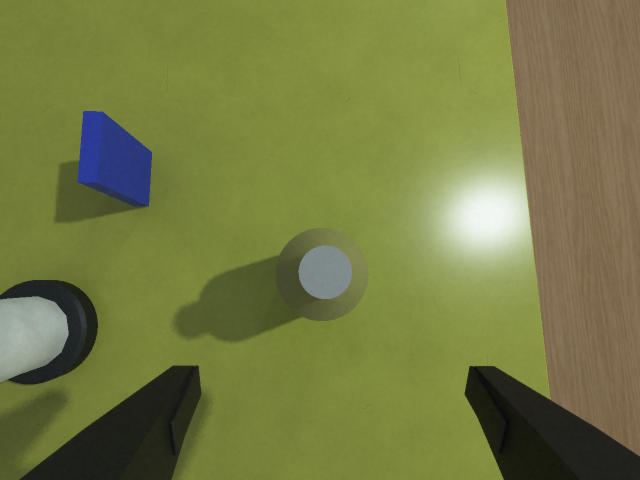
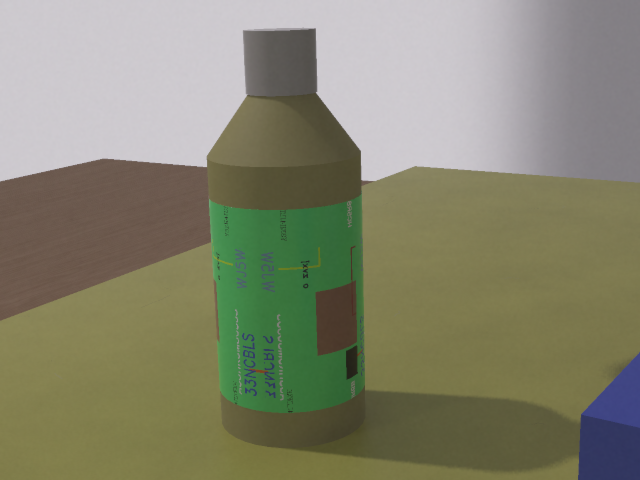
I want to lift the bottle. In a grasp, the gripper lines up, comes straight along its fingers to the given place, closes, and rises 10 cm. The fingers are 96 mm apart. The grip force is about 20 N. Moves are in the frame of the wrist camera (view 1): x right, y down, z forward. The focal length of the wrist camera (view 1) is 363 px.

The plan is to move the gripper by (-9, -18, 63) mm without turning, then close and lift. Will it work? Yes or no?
No

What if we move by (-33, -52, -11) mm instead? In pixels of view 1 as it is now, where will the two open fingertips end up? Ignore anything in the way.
(87, 233) and (379, 237)
